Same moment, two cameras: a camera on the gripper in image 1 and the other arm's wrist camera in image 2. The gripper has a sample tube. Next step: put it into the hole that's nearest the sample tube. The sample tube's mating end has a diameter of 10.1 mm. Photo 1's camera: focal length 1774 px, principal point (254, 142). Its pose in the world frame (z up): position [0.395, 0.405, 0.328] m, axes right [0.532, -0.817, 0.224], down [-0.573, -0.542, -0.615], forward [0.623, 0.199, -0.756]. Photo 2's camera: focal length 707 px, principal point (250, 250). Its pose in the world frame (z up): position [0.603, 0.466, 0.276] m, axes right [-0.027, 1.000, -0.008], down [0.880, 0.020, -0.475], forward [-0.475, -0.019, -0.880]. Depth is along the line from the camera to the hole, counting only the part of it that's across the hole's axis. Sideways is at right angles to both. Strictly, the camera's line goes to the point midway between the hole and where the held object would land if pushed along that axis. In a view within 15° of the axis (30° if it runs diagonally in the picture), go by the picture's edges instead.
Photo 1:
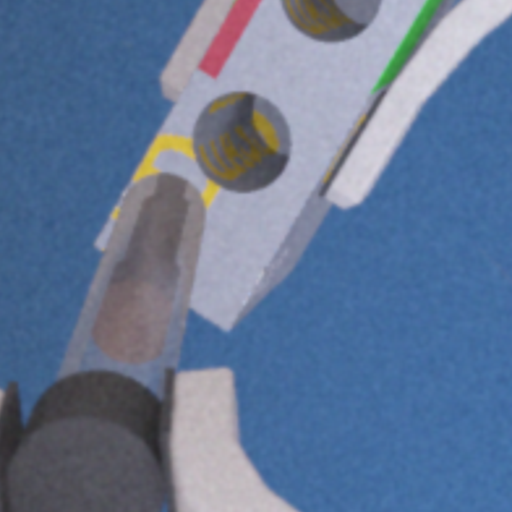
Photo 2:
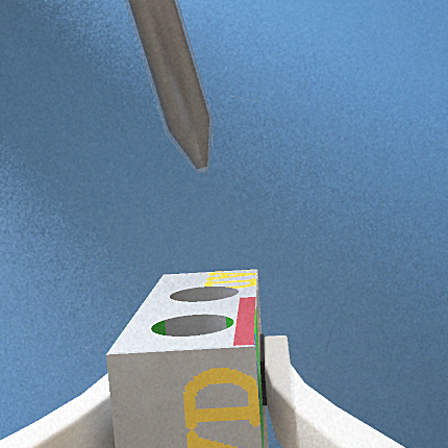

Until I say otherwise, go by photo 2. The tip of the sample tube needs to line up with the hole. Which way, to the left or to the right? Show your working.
Tip at (203, 171), hole at (204, 293)
Gap along the axis ≈ 24.2 mm
Pushed straight in, it lands at (212, 288)
Its miss has a component of 8.2 px to the right
Scale that way ≈ 4.91 px/mm
Offset = 8.2 / 4.91 = 1.7 mm
Answer: left
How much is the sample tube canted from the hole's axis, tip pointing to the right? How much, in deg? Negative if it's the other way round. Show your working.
Tip at (203, 171)
30 mm back along its center line: (158, 23)
If it were straight, that would be at (192, 17)
The difference has a component of 34.0 px to the left
At about 5.13 px/mm, that's 34.0 / 5.13 = 6.6 mm
Its back end leans asin(6.6 / 30) = 13° that way, so its tip points to the right
Answer: 13
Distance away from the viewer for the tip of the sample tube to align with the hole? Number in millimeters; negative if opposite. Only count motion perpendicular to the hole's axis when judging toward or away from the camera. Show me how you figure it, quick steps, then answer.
Photo 2: tip at (203, 171), hole at (204, 293)
Photo 1: tip at (169, 193), hole at (241, 142)
Let g be the gap along the axis, d the offset away from photo 2's camera, and s the offset to the right in photo 2
s ≈ 1.7 mm
In photo 2 it looks 24.6 mm out along the axis: 0.98 g + 0.21 d = 24.6
In photo 1 it looks 10.7 mm out along the axis: 0.26 g + 0.79 d + 0.56 s = 10.7
Solving: g = 24.2 mm, d = 4.4 mm
Answer: -4.4
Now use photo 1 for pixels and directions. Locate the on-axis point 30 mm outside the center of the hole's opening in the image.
(184, 173)
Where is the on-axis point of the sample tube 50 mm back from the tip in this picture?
(129, 333)
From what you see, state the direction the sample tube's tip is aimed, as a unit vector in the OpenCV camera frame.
[0.03, -0.24, 0.97]
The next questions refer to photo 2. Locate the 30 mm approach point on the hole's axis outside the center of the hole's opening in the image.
(192, 142)
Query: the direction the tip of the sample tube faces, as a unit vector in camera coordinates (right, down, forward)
[0.28, 0.95, 0.14]
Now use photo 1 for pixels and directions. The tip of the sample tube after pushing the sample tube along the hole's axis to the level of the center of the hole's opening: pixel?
(217, 166)
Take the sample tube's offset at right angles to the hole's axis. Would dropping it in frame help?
No
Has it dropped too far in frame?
Yes
